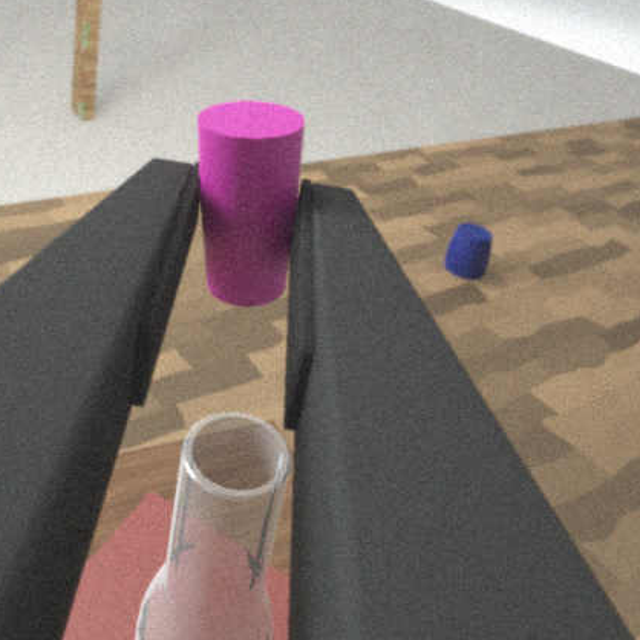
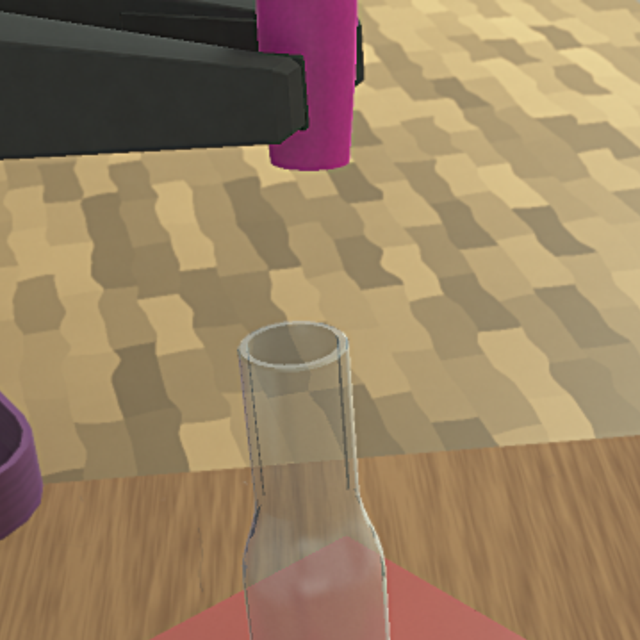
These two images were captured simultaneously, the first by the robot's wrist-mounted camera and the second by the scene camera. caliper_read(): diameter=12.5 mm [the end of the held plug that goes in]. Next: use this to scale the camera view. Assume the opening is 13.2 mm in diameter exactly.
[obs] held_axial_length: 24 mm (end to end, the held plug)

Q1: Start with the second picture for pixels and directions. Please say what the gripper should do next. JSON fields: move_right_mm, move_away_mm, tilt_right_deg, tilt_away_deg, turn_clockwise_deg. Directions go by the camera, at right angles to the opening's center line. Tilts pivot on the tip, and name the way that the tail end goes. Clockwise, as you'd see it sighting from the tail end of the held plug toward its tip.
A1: {"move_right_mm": -4.5, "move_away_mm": -0.8, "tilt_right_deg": -3, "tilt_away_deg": -6, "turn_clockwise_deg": 0}
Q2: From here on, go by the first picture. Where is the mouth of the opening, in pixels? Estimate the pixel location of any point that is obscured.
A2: (237, 451)
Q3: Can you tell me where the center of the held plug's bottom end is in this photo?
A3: (246, 283)
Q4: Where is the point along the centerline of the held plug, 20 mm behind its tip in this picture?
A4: (250, 147)
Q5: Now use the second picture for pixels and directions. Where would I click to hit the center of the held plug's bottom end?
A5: (309, 161)
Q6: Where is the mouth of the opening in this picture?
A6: (292, 343)
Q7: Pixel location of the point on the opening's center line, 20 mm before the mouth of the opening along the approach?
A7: (280, 210)
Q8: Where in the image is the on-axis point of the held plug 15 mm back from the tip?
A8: (307, 45)
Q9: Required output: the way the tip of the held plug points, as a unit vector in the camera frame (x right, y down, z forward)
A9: [0.00, 0.89, 0.46]
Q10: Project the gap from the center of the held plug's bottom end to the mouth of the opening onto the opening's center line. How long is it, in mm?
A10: 26.3 mm
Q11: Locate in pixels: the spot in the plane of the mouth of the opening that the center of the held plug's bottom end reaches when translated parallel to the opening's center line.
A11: (324, 339)
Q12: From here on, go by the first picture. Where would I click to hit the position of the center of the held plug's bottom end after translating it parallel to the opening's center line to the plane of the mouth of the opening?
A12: (221, 429)
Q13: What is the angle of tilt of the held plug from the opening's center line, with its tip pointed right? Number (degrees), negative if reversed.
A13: 7
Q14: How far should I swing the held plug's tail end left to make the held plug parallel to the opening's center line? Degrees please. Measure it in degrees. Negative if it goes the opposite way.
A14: -7
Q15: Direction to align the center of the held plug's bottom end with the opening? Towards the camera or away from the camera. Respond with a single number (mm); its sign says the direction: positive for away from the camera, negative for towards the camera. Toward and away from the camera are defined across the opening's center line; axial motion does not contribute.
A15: -3.6
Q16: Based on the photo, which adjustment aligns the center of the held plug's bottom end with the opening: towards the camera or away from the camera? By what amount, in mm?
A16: towards, 3.6 mm
